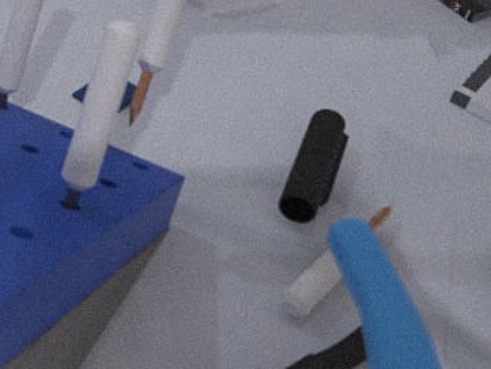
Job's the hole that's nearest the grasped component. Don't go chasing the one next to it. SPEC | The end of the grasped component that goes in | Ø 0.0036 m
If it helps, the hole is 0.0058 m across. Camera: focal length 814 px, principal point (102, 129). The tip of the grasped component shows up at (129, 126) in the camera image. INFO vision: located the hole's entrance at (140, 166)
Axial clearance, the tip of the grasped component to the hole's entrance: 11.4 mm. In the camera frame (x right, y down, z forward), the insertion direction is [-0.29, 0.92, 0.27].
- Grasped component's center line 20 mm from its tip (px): (150, 63)
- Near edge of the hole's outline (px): (139, 168)
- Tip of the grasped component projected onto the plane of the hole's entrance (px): (118, 160)
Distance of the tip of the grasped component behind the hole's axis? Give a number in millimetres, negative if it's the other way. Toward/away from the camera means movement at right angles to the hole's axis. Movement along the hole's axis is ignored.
-1.7
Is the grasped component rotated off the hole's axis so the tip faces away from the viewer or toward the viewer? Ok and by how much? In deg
14 degrees toward
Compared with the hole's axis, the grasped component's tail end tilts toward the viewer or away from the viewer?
Away
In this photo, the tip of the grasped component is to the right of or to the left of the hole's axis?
Left
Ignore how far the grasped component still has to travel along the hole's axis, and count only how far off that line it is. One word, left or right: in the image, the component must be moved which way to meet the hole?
right
